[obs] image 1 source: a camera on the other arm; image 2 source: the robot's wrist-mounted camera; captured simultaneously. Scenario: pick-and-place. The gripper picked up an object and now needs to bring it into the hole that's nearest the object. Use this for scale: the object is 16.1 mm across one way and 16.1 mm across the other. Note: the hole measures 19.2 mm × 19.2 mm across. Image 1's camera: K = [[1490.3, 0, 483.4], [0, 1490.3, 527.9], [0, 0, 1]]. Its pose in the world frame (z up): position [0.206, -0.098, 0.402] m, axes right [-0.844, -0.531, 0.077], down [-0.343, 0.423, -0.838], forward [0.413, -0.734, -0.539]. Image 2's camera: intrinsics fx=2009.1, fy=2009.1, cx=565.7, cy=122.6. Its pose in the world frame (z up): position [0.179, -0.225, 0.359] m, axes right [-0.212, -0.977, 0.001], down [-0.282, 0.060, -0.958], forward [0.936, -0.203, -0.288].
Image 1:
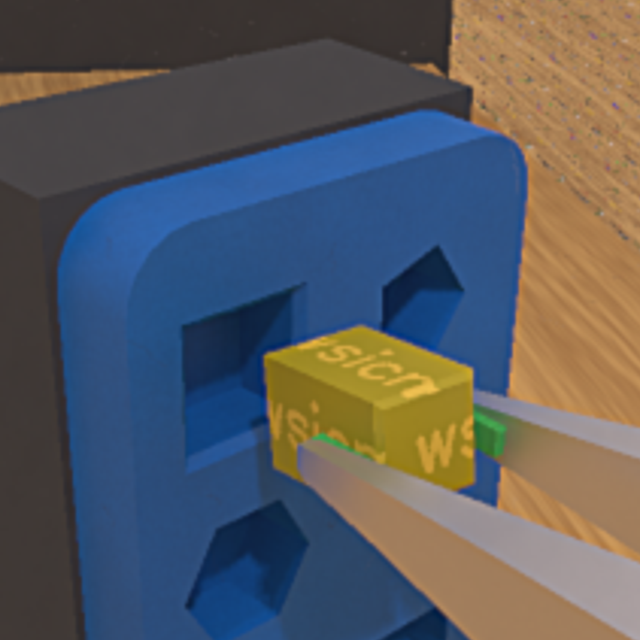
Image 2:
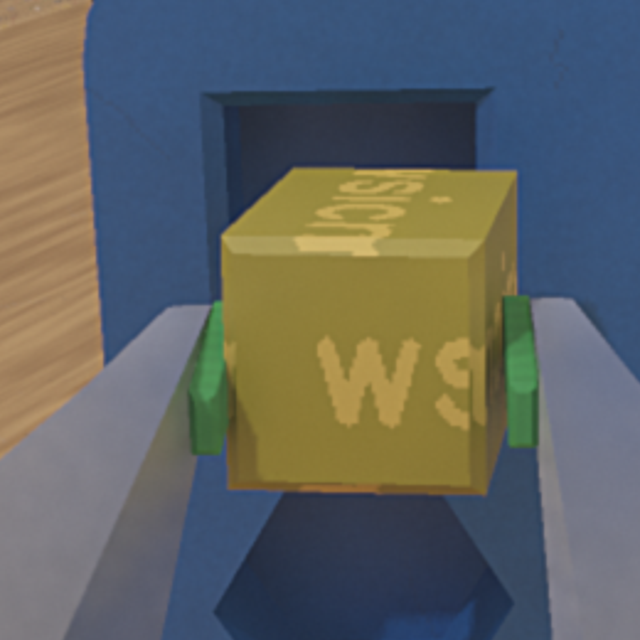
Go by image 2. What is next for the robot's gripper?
Tilt the object's rear end 8 deg right and 7 deg farther from the camera, pivoting on its tip. Move the object 4 mm left. Then push it straight in.
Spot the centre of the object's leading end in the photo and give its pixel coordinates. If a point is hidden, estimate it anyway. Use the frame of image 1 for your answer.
(313, 394)
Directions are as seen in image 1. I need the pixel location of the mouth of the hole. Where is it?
(247, 377)
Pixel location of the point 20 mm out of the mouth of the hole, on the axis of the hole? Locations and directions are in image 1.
(350, 431)
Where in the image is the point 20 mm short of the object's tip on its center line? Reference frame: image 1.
(407, 436)
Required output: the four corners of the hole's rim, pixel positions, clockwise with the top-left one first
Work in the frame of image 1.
(190, 333), (299, 294), (298, 416), (194, 461)
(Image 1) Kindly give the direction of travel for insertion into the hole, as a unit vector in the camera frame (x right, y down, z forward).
[-0.75, -0.40, 0.52]
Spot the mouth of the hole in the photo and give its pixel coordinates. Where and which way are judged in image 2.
(352, 229)
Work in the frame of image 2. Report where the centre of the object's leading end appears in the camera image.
(408, 276)
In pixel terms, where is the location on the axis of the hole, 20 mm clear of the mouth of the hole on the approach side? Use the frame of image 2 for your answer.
(340, 330)
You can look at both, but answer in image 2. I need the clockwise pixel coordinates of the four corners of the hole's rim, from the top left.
(220, 111), (476, 107), (479, 342), (232, 348)
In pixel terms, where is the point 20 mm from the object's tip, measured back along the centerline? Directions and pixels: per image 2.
(364, 350)
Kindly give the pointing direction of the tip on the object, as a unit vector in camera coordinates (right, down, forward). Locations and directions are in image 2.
[0.06, -0.16, 0.99]
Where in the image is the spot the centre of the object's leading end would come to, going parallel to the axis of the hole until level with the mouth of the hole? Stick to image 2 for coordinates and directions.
(410, 236)
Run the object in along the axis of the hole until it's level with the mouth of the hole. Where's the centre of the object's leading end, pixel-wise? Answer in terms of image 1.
(271, 372)
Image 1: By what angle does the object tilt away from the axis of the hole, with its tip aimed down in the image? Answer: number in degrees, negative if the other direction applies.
2
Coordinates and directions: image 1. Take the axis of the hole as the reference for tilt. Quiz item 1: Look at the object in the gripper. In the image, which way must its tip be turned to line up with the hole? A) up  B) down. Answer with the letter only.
A
